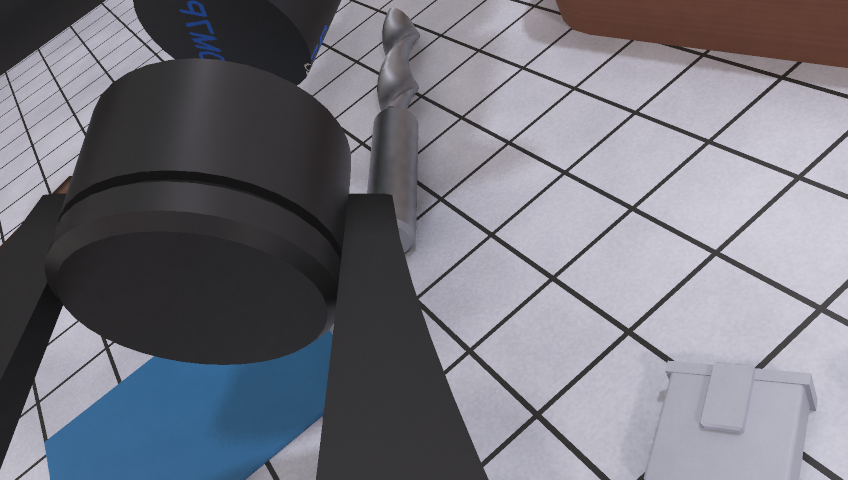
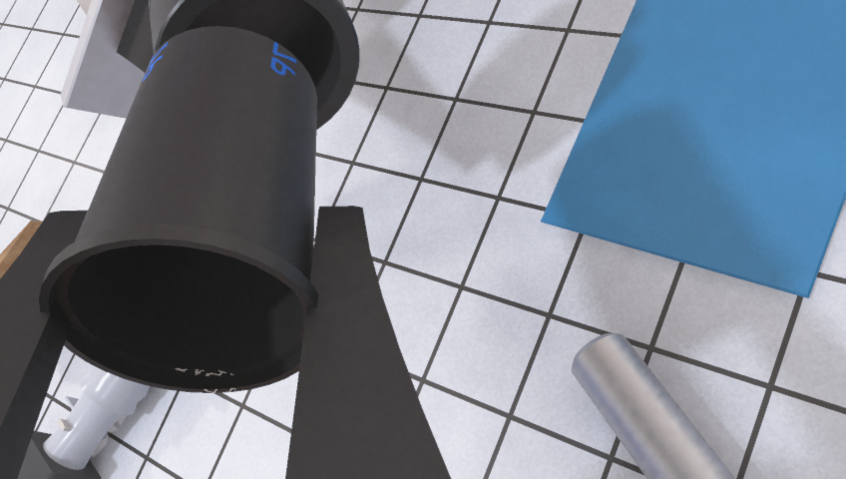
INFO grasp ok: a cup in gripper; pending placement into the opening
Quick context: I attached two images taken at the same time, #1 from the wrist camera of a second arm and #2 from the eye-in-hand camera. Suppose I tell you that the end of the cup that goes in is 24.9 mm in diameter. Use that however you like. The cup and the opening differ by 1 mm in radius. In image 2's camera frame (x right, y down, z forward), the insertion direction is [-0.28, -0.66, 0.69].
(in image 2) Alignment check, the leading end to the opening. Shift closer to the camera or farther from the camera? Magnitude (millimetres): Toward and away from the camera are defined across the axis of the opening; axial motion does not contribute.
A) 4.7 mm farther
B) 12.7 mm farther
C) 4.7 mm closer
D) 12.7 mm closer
A

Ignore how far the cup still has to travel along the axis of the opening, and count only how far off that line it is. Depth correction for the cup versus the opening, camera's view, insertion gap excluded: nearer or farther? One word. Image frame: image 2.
farther

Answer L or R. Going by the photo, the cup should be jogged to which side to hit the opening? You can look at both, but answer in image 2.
R

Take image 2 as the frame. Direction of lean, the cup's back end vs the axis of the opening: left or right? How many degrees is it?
16 deg left

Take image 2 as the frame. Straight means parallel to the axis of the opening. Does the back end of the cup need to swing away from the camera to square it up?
No

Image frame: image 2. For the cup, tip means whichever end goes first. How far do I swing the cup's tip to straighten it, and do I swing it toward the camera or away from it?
6°, away from the camera
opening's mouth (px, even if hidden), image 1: [225, 151]
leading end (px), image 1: [223, 36]
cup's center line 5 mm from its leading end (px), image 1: [235, 8]
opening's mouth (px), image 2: [261, 66]
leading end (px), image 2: [233, 96]
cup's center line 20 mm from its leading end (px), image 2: [212, 195]
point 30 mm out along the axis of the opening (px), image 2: [291, 175]
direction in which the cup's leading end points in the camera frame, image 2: [-0.02, -0.77, 0.64]
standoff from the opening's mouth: 14.6 mm
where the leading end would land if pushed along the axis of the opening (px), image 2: [222, 47]
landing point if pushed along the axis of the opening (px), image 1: [206, 114]
